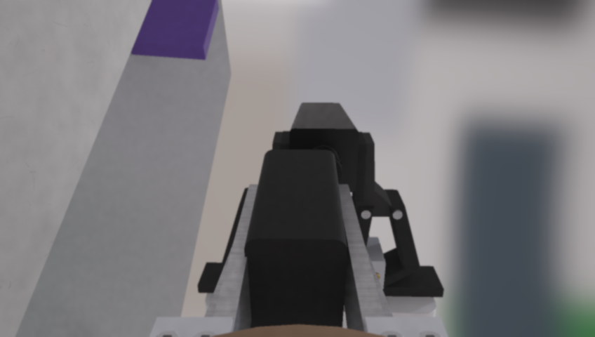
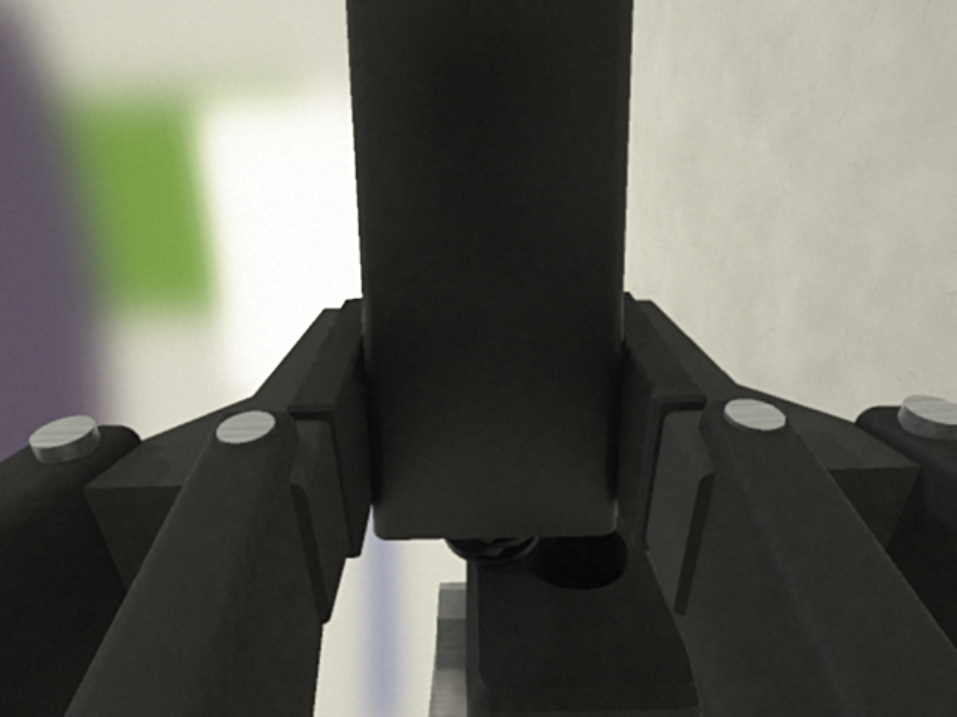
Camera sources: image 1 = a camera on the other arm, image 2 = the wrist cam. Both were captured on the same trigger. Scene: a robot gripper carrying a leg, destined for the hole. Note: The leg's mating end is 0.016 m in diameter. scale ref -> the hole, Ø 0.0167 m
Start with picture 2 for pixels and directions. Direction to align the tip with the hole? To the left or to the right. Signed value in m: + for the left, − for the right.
-0.0126

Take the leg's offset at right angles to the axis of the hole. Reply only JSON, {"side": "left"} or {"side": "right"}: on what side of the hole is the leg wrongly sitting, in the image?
{"side": "left"}

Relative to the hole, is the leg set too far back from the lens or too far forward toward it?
Too far back from the lens, 1.9 mm.

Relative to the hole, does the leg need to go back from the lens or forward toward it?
Forward toward the lens, 1.9 mm.

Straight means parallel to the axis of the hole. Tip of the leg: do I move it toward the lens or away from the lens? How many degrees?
Toward the lens, 5°

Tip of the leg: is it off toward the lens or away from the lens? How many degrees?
Away from the lens, 5°
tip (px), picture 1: x=324, y=172
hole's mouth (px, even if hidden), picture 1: x=294, y=180
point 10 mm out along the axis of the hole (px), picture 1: x=295, y=170
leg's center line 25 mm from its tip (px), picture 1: x=322, y=152
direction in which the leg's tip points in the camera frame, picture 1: [-0.03, 0.37, -0.93]
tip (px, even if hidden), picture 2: x=491, y=529
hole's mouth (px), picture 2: x=572, y=548
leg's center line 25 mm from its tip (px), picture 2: x=489, y=393
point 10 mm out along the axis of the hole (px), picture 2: x=576, y=494
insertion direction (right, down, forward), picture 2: [0.02, 0.93, 0.38]
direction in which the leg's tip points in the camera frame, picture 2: [0.02, 0.89, 0.45]
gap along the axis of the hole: 0.0010 m
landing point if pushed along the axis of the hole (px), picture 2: x=491, y=535
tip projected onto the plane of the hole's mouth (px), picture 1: x=324, y=174

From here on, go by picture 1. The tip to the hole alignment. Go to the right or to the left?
left

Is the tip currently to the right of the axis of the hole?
yes
